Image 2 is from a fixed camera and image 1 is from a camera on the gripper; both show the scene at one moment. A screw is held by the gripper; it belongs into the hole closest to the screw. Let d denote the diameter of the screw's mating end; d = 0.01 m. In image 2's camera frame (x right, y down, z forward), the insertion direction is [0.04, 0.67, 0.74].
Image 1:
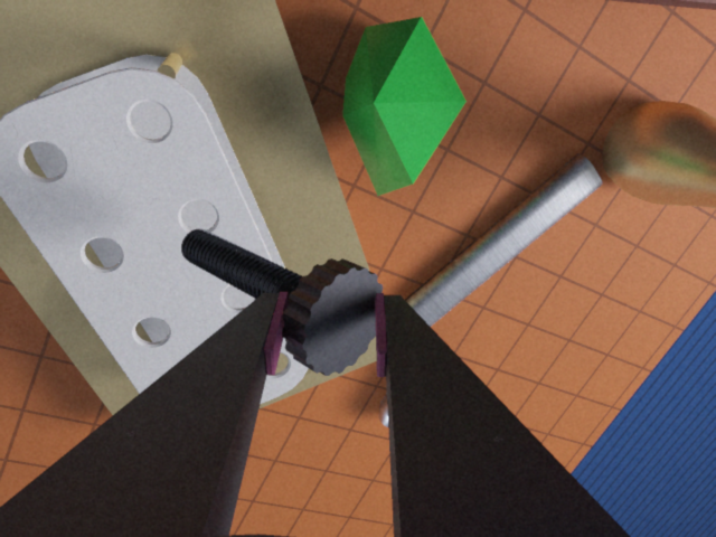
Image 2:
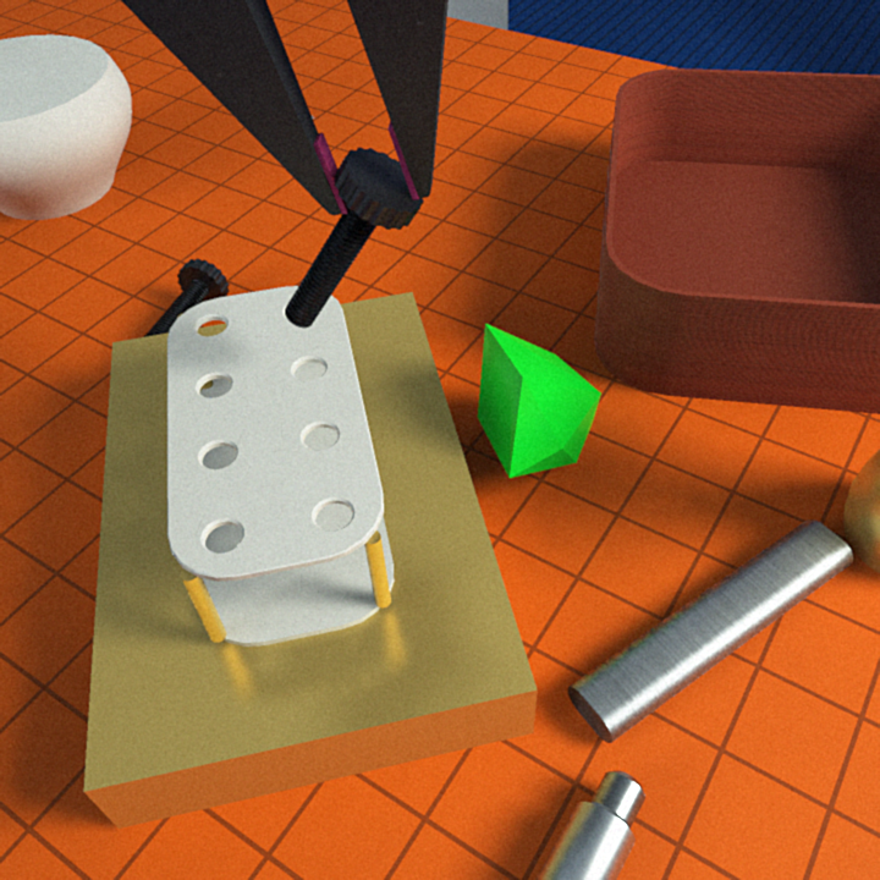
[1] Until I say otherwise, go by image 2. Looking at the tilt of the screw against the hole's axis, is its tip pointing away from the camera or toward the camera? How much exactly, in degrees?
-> away, 12°
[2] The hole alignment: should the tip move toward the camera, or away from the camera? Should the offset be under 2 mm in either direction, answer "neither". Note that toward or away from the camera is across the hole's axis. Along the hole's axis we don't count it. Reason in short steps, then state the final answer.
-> Image 2: tip at (298, 316), hole at (309, 368)
Image 1: tip at (196, 245), hole at (198, 217)
Let g be the gap along the axis, d the offset away from image 2's camera, and s the offset to the right in image 2
s ≈ 0.1 mm
In image 2 it looks 16.4 mm out along the axis: 0.74 g + 0.67 d = 16.4
In image 1 it looks 7.6 mm out along the axis: 0.36 g - 0.8 d - 0.48 s = 7.6
Solving: g = 21.9 mm, d = 0.3 mm
So: neither
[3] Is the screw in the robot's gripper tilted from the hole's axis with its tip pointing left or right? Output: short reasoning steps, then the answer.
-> Tip at (298, 316)
50 mm back along its center line: (372, 200)
If it were straight, that would be at (267, 172)
The difference has a component of 96.4 px right
At about 3.69 px/mm, that's 96.4 / 3.69 = 26.1 mm
Its back end leans asin(26.1 / 50) = 31° that way, so its tip points left
So: left
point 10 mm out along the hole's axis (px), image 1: (197, 229)
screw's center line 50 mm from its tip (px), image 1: (321, 309)
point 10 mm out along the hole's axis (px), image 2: (304, 345)
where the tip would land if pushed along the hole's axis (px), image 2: (309, 367)
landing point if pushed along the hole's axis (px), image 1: (198, 216)
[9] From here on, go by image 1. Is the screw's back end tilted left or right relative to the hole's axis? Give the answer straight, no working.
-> right
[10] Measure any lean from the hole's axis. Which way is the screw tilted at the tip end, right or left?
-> Left
